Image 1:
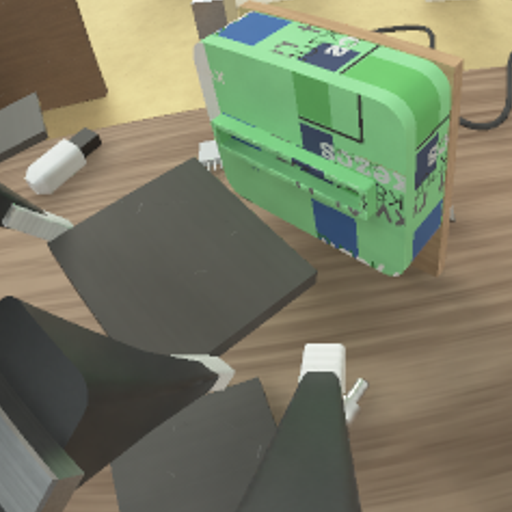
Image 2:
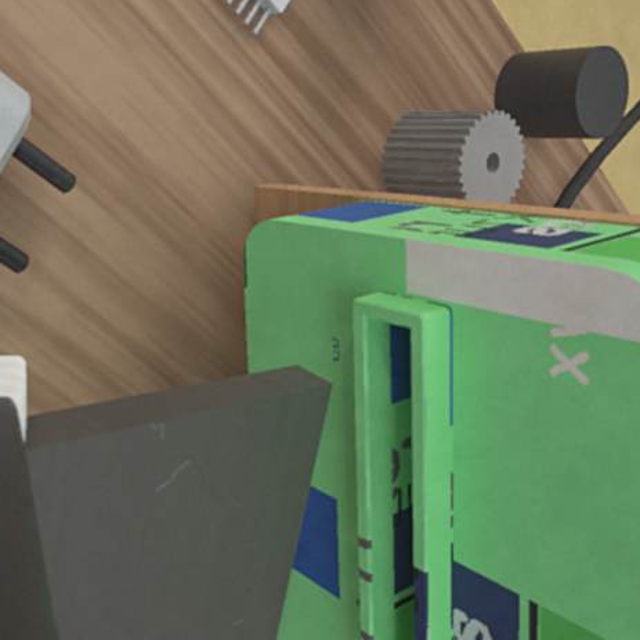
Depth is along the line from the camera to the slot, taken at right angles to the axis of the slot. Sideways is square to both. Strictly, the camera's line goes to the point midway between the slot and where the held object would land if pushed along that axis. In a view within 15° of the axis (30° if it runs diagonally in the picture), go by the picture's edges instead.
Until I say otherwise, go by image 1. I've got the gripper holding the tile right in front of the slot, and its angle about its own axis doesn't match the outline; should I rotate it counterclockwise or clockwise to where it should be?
Rotate it 10° counterclockwise.
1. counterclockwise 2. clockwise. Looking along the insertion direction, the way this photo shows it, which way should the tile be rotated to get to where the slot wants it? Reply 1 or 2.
1
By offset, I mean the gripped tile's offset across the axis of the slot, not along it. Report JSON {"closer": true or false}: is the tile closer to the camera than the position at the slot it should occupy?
{"closer": false}
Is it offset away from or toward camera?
Away
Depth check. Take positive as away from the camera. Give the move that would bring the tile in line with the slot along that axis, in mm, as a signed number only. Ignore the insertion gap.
-2.0
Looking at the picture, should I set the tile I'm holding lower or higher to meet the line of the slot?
higher
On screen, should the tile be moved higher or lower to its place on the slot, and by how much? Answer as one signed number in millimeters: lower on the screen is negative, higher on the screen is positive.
+5.4 mm
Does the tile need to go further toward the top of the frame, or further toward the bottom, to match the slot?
Further toward the top
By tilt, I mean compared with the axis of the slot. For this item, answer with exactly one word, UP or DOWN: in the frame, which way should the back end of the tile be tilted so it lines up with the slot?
DOWN
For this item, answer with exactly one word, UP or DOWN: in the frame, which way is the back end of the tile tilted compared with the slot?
UP
